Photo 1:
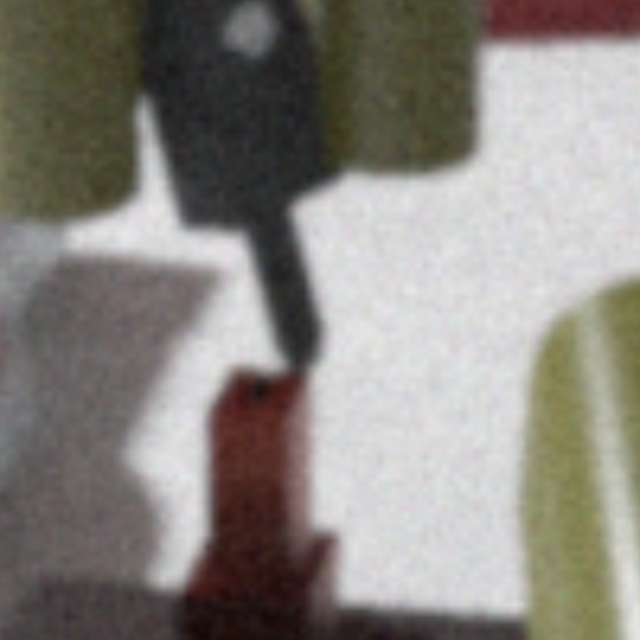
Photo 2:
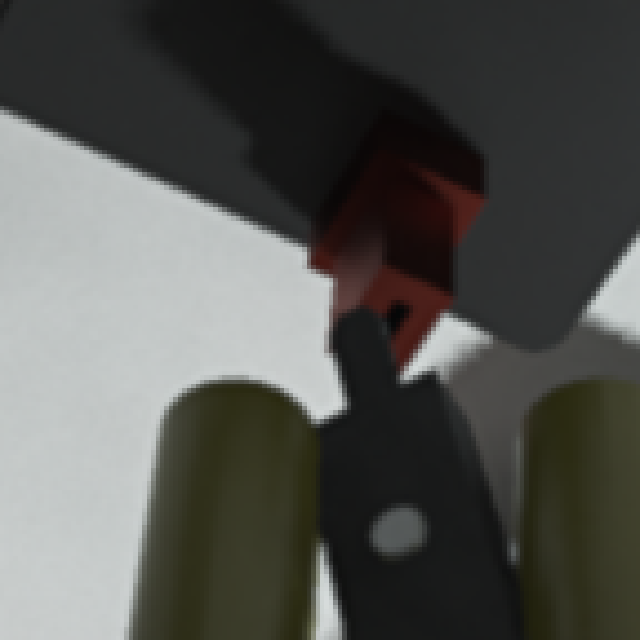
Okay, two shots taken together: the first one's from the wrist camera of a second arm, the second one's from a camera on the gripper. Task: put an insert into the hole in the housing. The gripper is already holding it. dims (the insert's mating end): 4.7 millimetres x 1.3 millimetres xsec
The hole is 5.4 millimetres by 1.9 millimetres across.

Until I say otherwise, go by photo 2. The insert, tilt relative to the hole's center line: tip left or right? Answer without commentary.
Left
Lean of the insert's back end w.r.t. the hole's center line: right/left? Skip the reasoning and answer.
Right
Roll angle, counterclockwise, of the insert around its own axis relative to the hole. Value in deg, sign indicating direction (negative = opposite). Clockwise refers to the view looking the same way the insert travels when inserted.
-37
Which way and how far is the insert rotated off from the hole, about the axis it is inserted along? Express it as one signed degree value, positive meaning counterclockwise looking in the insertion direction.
-37°
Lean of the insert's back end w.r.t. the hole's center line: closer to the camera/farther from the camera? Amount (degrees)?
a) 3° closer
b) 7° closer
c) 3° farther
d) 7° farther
d
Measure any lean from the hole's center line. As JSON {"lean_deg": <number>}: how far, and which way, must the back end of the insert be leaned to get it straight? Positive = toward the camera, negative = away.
{"lean_deg": 7}
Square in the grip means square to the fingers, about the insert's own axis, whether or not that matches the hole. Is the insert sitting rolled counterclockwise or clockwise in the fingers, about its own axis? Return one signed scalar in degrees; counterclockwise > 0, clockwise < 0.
24
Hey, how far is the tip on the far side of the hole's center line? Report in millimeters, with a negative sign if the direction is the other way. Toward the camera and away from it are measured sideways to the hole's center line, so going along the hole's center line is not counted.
-3.0
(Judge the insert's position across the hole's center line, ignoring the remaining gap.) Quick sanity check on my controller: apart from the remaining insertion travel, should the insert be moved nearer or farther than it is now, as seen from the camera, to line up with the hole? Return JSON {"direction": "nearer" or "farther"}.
{"direction": "farther"}
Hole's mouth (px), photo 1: (259, 391)
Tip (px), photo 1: (308, 369)
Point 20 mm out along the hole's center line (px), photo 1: (259, 153)
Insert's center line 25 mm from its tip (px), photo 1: (227, 70)
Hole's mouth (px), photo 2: (389, 326)
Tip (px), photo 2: (351, 312)
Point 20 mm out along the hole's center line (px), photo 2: (381, 471)
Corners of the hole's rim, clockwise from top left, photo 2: (394, 298), (415, 307), (384, 353), (364, 344)
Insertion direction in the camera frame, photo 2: [0.02, -0.63, 0.78]
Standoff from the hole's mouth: 2.8 mm
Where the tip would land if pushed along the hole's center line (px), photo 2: (353, 294)
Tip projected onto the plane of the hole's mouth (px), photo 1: (308, 401)
